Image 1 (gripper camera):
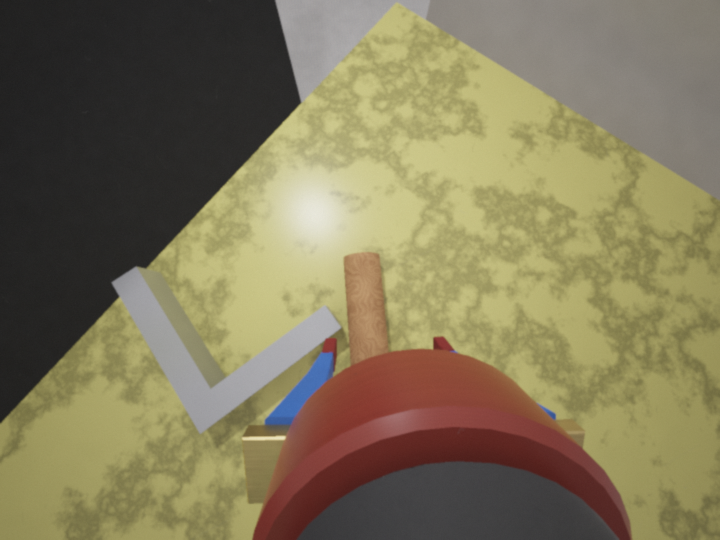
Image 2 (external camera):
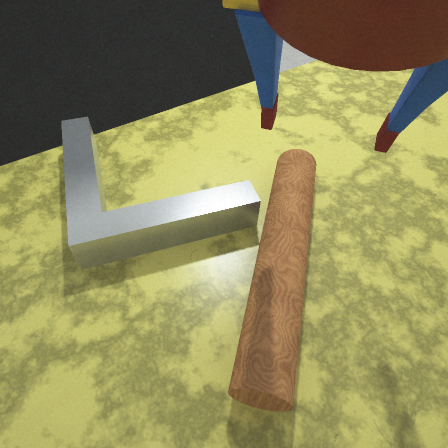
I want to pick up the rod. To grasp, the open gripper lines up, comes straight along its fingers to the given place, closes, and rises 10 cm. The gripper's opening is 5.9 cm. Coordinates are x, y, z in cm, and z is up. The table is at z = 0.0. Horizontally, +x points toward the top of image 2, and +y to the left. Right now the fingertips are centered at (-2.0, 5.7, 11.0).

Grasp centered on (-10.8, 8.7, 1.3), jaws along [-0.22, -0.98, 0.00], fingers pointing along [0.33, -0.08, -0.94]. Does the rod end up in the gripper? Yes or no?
Yes
